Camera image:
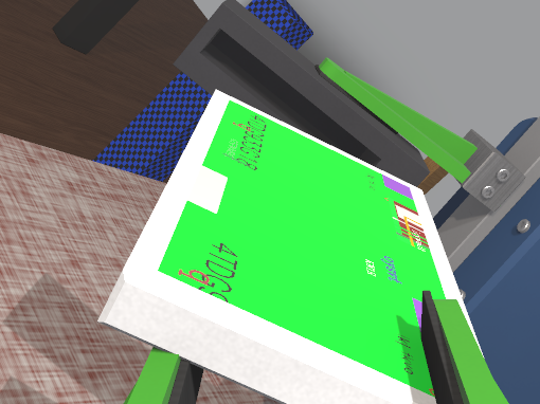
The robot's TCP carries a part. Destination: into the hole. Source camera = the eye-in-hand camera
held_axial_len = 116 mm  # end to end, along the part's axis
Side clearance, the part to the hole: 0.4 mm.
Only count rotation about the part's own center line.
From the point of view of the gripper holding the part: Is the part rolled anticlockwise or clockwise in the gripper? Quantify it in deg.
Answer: 27.2° clockwise
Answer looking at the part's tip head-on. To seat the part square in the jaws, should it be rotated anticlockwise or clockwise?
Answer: clockwise
